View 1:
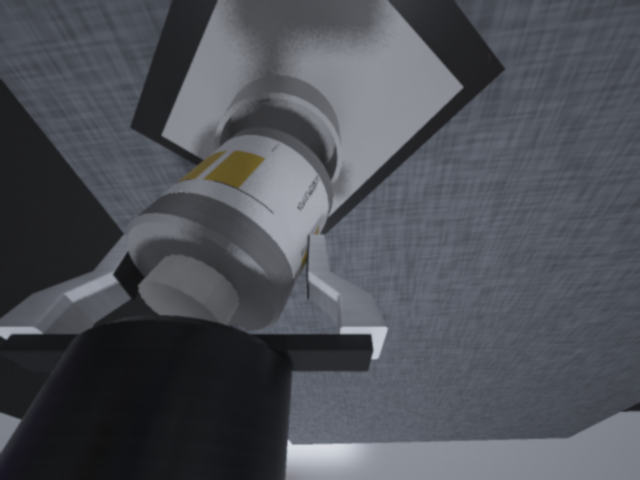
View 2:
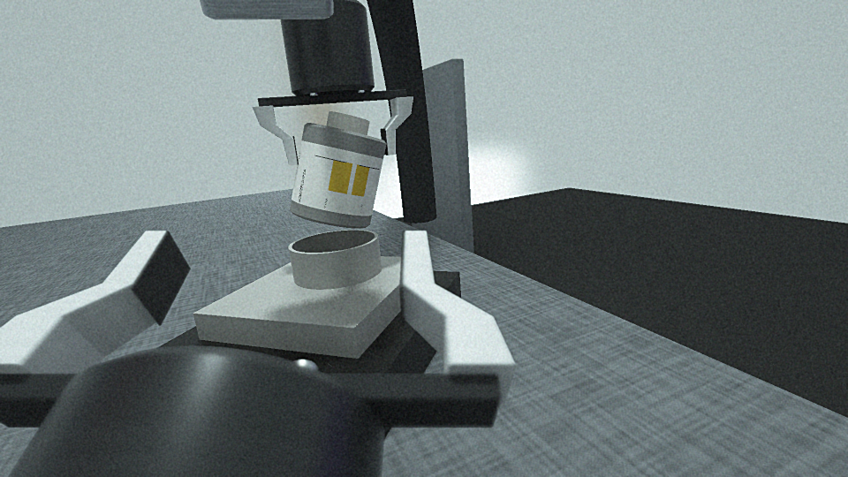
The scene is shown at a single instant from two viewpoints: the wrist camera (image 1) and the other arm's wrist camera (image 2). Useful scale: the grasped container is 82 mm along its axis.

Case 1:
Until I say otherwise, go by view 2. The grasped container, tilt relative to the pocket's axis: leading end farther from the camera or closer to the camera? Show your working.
If it were straight, the grasped container would be seen about 79° from end-on
It's seen about 81° from end-on
Its back end leans 81 - 79 = 2° farther from the camera, so its leading end points closer to the camera
Answer: Closer

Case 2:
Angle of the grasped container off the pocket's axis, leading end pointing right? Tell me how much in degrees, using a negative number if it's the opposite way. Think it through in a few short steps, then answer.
Leading end at (330, 219)
50 mm back along its center line: (341, 157)
If it were straight, that would be at (321, 156)
The difference has a component of 20.2 px right
At about 1.3 px/mm, that's 20.2 / 1.3 = 15.5 mm
Its back end leans asin(15.5 / 50) = 18° that way, so its leading end points left
Answer: -18

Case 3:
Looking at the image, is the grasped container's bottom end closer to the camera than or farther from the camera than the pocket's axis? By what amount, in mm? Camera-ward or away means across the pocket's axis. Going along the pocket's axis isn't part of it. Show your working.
View 2: leading end at (330, 219), pocket at (334, 240)
View 1: leading end at (277, 184), pocket at (279, 159)
Let g be the gap along the axis, d the offset away from view 2's camera, and s the offset to the right in view 2
s ≈ -0.4 mm
In view 2 it looks 17.5 mm out along the axis: 0.97 g + 0.24 d = 17.5
In view 1 it looks 13.1 mm out along the axis: 0.5 g + 0.85 d + 0.16 s = 13.1
Solving: g = 16.6 mm, d = 5.7 mm
Answer: Farther, 5.7 mm
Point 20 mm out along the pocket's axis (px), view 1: (275, 179)
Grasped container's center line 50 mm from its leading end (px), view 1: (228, 248)
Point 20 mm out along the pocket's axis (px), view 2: (330, 216)
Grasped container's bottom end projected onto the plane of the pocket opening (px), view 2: (333, 238)
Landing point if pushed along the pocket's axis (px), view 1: (280, 168)
